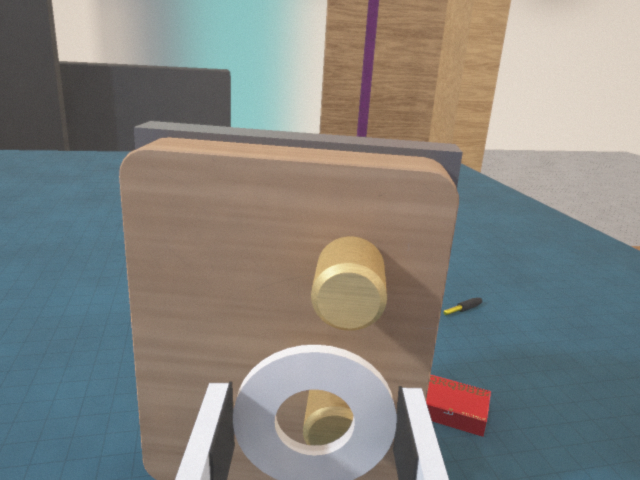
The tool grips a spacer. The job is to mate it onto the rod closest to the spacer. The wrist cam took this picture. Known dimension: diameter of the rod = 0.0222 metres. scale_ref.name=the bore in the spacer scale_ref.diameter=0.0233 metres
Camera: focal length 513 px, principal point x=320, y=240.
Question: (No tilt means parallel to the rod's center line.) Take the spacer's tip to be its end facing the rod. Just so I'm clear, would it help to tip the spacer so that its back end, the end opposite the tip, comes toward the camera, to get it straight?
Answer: No

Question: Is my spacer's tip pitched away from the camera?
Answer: Yes.

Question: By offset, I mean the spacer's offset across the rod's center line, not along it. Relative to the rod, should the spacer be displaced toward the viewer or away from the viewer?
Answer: Away from the viewer

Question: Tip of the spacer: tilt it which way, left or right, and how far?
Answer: 4° to the right

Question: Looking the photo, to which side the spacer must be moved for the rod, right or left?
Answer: Right
